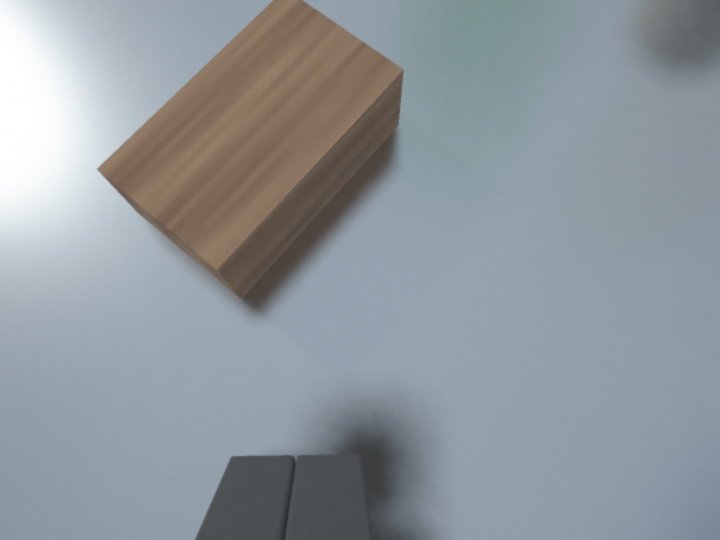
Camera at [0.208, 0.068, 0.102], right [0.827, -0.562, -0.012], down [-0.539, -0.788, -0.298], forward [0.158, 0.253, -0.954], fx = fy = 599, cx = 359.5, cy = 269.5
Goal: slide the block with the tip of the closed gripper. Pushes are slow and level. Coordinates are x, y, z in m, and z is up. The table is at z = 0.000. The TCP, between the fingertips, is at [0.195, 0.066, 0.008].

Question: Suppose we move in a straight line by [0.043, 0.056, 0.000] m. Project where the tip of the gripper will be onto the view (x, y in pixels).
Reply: [333, 98]

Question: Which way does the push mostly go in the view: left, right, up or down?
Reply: up

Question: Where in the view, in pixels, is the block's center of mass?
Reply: [263, 145]

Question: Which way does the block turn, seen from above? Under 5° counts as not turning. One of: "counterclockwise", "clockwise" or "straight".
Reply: counterclockwise
